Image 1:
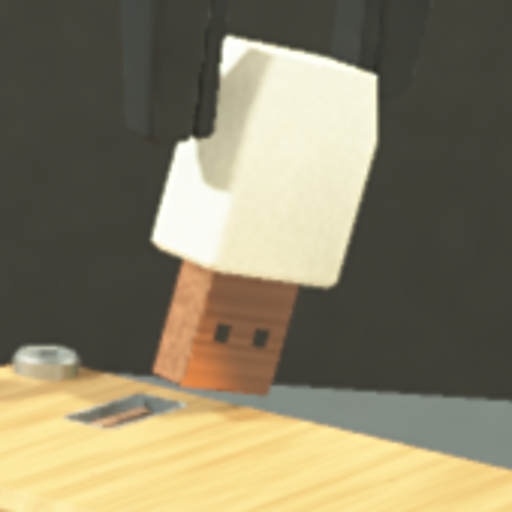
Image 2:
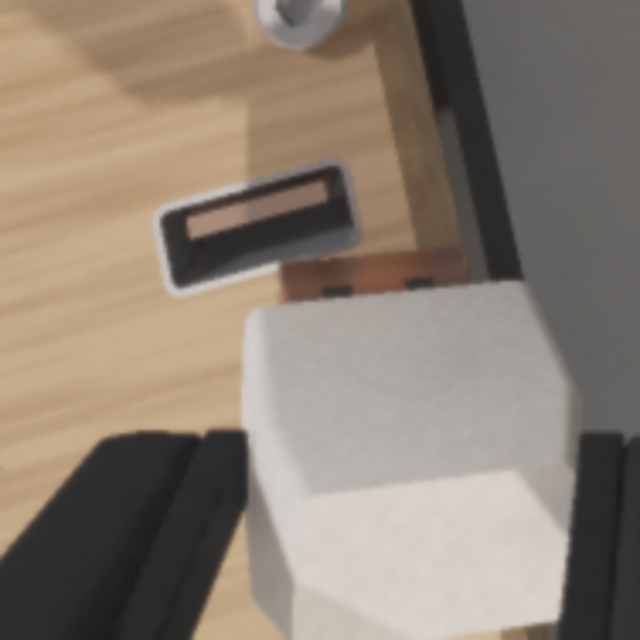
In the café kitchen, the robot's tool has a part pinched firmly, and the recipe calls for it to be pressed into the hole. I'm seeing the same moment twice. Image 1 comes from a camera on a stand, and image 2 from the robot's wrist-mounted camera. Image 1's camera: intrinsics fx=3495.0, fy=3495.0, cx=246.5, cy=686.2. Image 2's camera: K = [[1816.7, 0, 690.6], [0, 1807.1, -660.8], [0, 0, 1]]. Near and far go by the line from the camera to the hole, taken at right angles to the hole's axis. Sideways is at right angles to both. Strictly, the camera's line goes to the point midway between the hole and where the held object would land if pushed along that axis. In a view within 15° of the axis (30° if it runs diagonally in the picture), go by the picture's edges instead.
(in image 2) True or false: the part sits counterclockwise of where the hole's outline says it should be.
False.
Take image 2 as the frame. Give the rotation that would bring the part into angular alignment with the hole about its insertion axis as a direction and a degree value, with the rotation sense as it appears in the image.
anticlockwise 14 deg
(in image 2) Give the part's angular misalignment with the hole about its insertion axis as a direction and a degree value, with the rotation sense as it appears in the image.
clockwise 14 deg
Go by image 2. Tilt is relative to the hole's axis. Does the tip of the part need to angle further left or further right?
Further right
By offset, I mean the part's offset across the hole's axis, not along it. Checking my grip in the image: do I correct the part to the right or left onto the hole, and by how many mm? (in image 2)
Left, 9 mm
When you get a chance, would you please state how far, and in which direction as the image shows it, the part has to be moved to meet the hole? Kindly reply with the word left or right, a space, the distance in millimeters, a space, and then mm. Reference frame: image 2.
left 9 mm
